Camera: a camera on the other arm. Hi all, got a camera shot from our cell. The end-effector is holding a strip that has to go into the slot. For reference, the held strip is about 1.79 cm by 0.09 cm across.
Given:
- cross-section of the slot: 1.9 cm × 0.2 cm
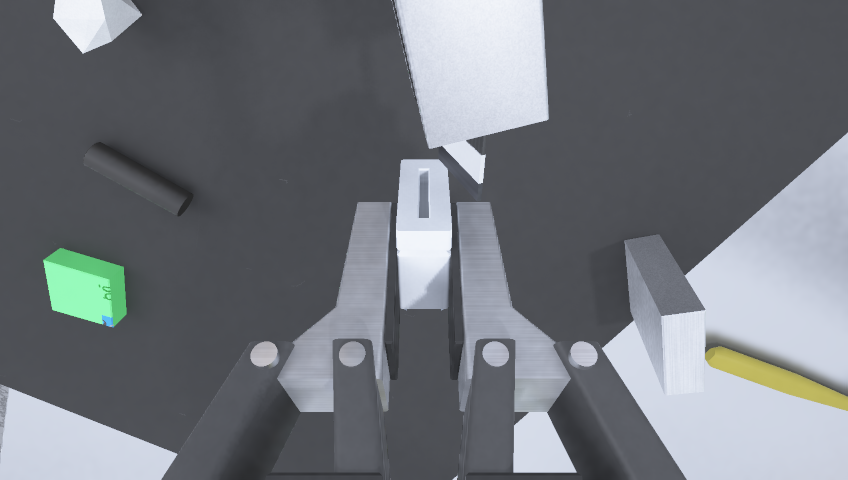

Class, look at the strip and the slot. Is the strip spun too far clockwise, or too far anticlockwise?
anticlockwise
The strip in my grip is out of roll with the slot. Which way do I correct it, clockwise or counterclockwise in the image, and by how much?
Clockwise, by 23°.
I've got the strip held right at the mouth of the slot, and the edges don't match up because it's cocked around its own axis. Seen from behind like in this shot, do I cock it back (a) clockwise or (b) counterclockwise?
a
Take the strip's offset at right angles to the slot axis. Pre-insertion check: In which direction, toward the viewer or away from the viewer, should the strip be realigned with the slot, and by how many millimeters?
Away from the viewer, 2.5 mm
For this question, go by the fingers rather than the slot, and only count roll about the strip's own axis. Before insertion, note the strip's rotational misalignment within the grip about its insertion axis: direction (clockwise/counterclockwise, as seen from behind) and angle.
Counterclockwise, 18°
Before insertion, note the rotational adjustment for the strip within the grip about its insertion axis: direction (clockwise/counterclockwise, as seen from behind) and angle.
Clockwise, 18°
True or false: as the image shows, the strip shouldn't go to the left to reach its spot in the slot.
False
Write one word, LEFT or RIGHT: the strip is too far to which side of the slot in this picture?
RIGHT
